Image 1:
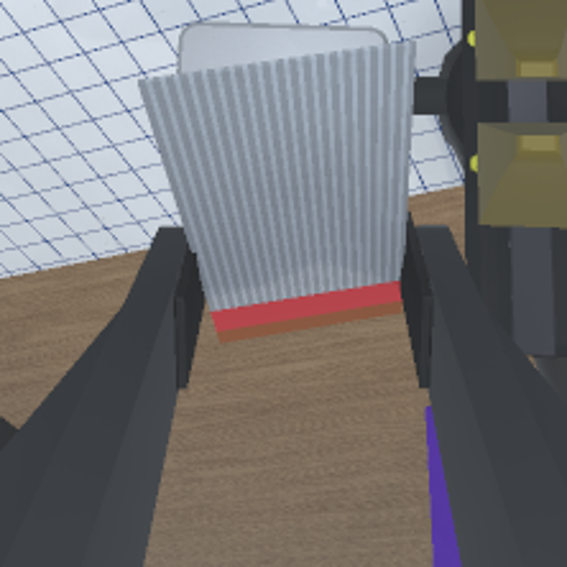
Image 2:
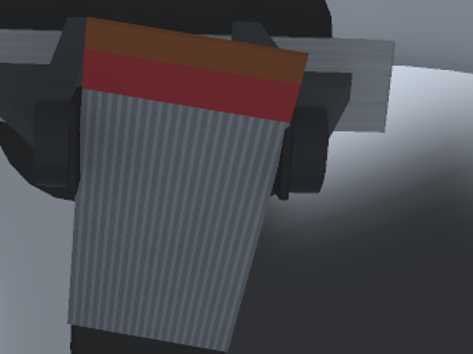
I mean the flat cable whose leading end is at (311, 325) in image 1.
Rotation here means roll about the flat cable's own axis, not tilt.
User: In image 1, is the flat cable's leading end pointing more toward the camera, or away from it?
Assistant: Away
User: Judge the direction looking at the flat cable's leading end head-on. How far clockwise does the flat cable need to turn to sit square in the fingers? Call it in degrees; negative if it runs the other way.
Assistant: -8
